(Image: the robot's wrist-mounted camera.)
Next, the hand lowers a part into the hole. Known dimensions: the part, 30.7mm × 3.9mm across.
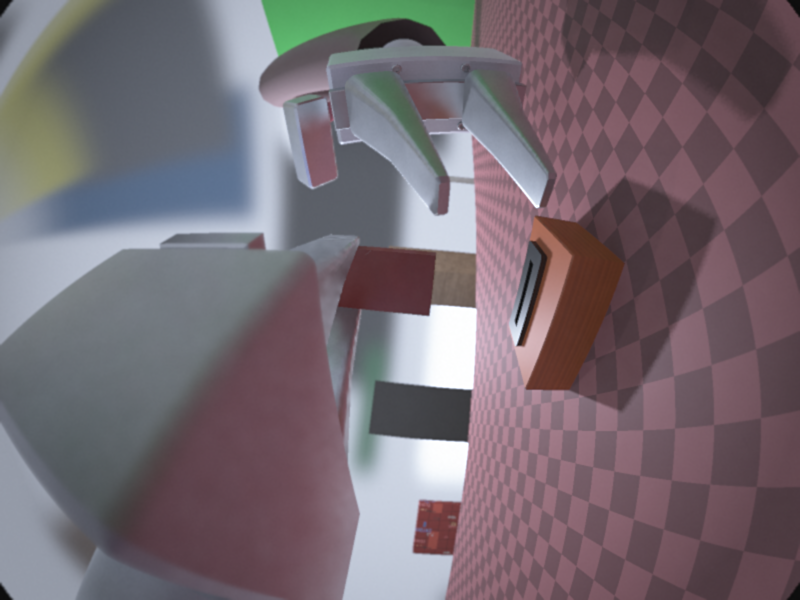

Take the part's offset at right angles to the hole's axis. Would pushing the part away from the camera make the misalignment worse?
Yes
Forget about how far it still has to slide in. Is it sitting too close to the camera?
No
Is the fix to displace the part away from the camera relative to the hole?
No
